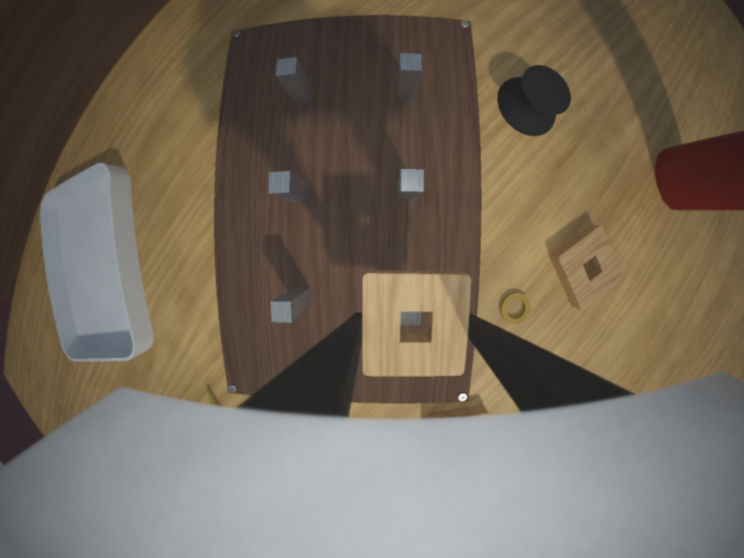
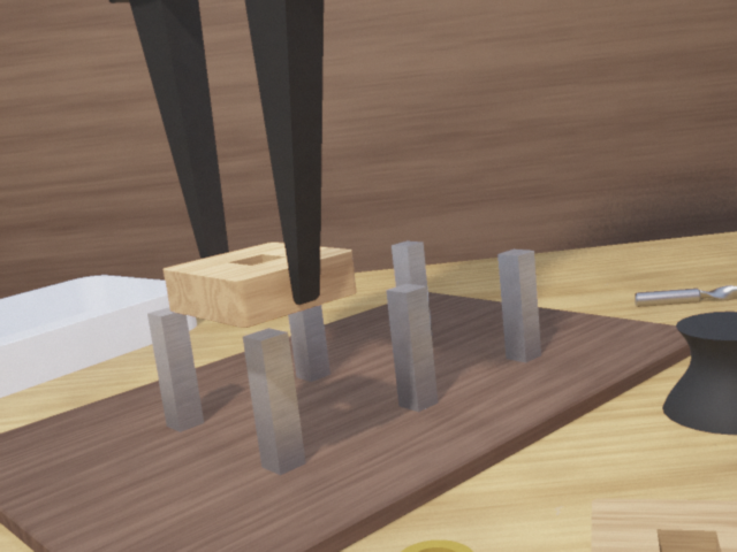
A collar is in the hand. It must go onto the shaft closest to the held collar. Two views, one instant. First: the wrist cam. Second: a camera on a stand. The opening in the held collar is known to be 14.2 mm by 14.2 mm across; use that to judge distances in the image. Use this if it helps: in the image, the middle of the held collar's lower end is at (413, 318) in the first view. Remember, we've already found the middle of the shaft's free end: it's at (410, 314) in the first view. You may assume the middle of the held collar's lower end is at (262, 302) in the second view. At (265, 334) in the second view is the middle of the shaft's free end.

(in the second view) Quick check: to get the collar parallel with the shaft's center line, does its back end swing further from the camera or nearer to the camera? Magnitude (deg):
nearer, 0.1 deg
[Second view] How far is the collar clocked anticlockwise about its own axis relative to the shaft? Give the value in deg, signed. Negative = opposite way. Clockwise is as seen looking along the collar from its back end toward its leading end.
0.0
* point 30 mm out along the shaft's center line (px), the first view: (416, 331)
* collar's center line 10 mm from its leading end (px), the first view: (415, 324)
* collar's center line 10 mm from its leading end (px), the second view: (258, 273)
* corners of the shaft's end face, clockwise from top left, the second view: (242, 336), (268, 327), (287, 332), (261, 341)
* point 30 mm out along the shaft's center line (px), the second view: (252, 247)
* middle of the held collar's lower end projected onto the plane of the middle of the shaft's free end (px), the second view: (267, 333)
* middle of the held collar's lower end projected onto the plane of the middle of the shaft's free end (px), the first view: (411, 313)
